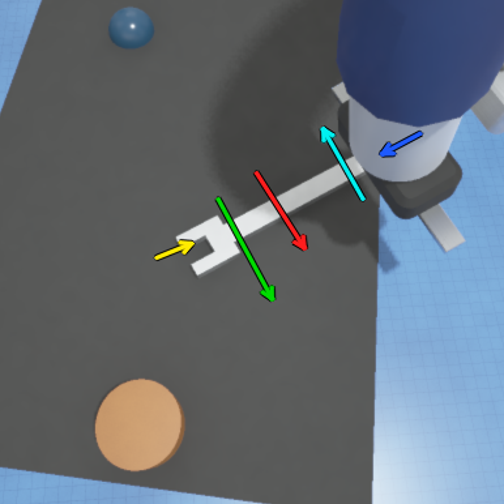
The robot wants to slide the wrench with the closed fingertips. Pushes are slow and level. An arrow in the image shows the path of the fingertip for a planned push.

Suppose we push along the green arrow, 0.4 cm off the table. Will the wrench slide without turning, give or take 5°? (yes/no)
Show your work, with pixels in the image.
The push goes from [218, 199] to [272, 298].
In the image, it goes mostly down.
The center of mass is at [282, 206].
The push's line passes left of the center of mass.
Pushing down, left of the center of mass, turns it counterclockwise.
Answer: no
